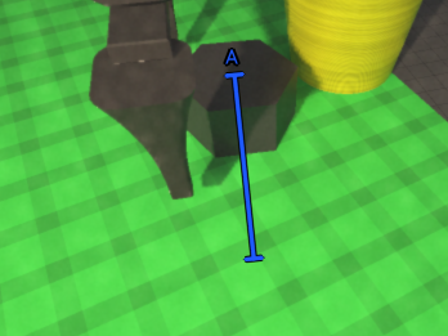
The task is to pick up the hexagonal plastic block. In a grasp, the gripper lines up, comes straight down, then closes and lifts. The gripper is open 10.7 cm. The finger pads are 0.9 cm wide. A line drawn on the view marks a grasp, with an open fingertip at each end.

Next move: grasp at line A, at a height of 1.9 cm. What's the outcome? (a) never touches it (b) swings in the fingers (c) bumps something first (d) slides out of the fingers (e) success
c
